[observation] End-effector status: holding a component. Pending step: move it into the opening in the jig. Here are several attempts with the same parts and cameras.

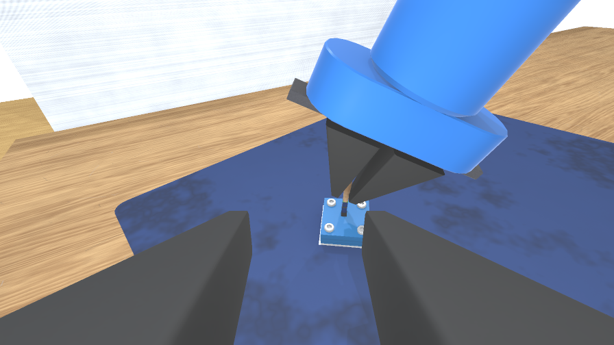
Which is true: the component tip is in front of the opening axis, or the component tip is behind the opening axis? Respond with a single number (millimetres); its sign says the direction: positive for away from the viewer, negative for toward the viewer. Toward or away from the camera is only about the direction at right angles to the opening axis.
2.9
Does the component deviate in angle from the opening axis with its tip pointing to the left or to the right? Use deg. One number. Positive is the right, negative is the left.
-4
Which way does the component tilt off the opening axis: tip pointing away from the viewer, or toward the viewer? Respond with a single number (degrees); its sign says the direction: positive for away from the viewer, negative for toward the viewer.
3
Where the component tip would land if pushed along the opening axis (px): (343, 210)

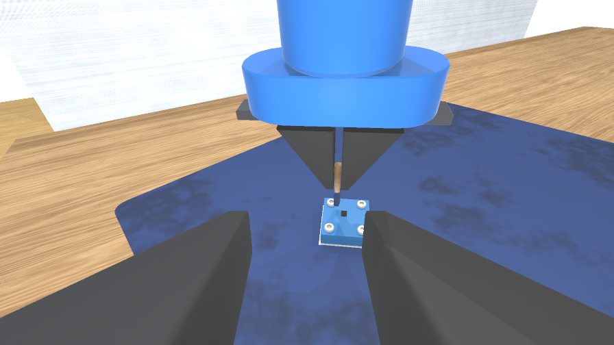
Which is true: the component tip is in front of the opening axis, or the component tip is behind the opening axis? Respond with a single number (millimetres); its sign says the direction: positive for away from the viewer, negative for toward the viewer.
4.3
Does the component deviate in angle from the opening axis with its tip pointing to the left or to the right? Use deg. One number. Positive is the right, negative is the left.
0
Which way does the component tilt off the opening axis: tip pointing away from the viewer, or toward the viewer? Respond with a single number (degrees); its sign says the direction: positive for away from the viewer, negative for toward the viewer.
-10
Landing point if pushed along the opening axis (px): (336, 208)

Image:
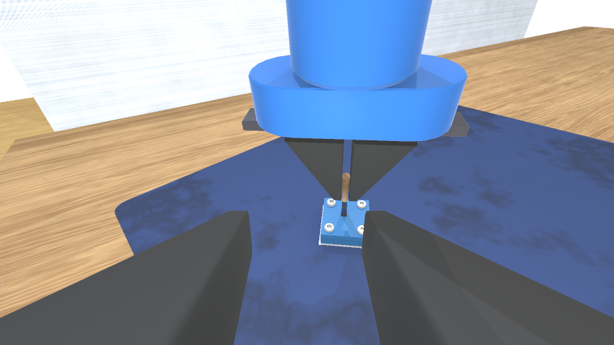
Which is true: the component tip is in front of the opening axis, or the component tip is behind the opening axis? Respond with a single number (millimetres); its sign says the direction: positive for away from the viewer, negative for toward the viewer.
0.0
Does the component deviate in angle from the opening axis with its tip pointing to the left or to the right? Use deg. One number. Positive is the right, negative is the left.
0
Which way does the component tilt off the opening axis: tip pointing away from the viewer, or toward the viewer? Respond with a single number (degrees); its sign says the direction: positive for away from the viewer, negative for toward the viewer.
0
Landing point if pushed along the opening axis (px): (343, 213)

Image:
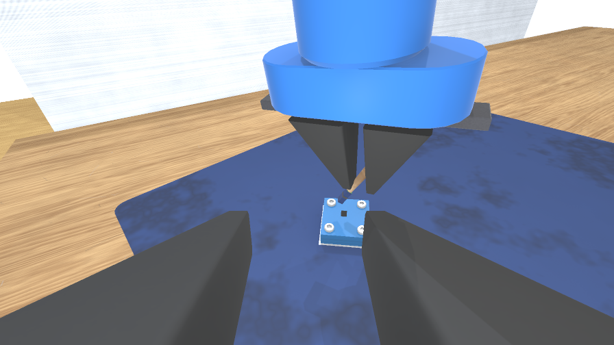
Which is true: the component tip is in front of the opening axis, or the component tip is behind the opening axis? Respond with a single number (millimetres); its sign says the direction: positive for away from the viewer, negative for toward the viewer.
0.1
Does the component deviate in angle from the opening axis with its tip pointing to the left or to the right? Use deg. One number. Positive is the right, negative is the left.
-32
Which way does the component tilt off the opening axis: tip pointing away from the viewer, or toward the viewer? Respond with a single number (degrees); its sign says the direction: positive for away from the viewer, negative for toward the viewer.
-6
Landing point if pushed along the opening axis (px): (339, 213)
